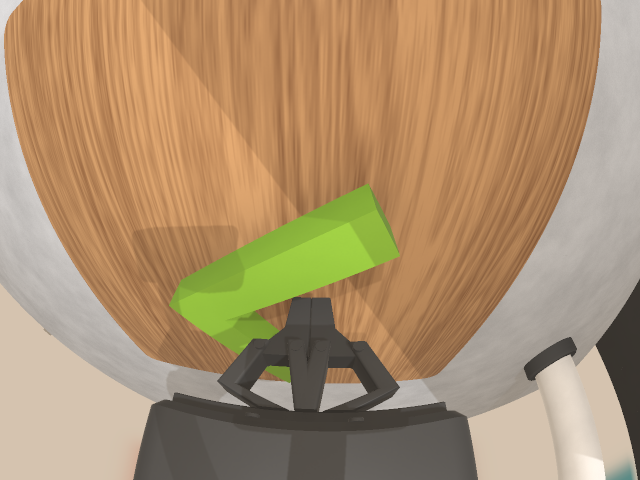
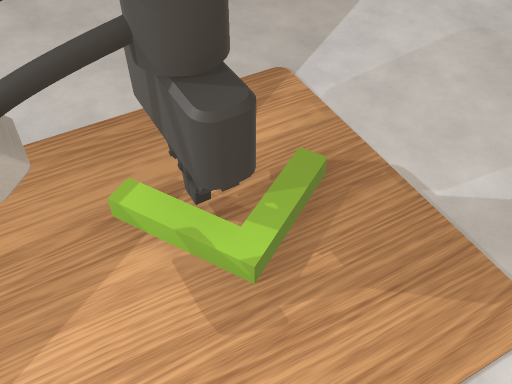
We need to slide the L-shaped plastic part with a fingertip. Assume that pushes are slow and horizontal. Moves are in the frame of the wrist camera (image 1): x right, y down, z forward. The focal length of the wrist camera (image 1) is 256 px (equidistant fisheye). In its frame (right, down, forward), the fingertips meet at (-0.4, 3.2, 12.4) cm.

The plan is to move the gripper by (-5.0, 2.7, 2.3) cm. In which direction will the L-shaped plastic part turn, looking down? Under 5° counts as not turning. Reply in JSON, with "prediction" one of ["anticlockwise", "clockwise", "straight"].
{"prediction": "straight"}
